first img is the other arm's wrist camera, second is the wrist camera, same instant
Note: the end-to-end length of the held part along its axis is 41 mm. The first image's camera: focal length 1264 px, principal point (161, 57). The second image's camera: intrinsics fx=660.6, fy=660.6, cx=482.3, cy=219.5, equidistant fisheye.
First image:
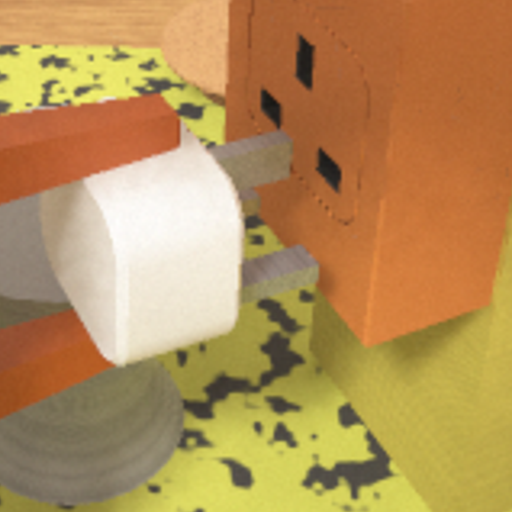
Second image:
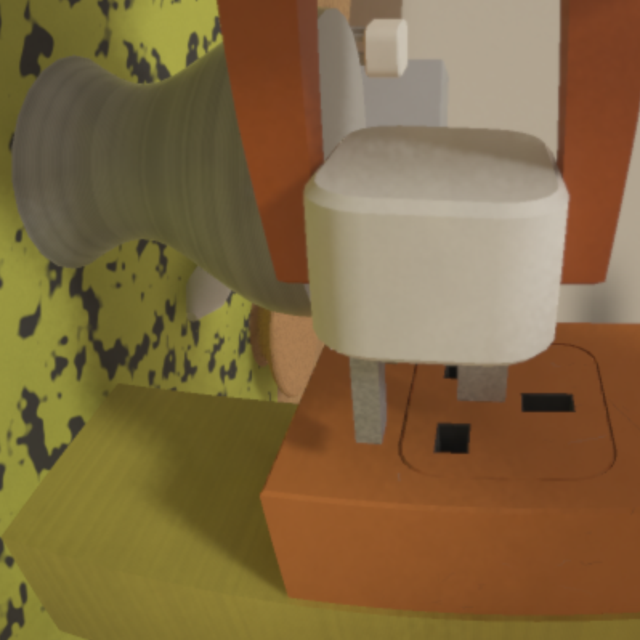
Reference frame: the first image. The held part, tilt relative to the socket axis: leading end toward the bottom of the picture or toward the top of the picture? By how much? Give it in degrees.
down, 1°

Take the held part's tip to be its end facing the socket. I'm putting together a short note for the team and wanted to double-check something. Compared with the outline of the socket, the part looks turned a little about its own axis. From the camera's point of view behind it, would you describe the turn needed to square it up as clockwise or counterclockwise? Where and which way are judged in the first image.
Clockwise

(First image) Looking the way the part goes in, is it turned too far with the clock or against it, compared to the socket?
Against it

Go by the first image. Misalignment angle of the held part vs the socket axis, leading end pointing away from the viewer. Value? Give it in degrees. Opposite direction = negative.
+1

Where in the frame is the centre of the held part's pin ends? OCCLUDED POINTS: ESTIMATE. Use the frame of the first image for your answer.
(285, 186)

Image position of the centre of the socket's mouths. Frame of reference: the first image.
(302, 96)

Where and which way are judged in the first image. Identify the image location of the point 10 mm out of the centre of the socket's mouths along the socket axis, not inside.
(254, 109)

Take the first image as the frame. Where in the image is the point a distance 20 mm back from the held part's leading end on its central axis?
(187, 212)

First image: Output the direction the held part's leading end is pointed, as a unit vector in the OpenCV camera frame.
[0.91, -0.20, 0.37]

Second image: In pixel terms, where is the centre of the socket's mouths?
(507, 401)

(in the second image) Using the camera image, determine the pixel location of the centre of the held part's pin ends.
(436, 394)

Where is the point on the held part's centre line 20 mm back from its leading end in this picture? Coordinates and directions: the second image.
(438, 290)

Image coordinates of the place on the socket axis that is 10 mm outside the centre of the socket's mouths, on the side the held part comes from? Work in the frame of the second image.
(509, 357)

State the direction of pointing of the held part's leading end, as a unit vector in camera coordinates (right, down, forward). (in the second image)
[-0.04, 0.93, 0.37]

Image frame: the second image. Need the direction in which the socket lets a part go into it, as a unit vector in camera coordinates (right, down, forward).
[-0.02, 0.93, 0.36]

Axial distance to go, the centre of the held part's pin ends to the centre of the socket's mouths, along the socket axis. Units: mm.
7.9 mm

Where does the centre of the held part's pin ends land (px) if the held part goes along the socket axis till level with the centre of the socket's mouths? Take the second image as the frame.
(437, 430)

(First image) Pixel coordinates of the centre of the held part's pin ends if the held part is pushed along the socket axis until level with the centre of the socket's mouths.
(322, 175)

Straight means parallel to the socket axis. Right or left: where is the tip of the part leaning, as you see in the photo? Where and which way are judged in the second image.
left

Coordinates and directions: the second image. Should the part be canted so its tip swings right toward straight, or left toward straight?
Right
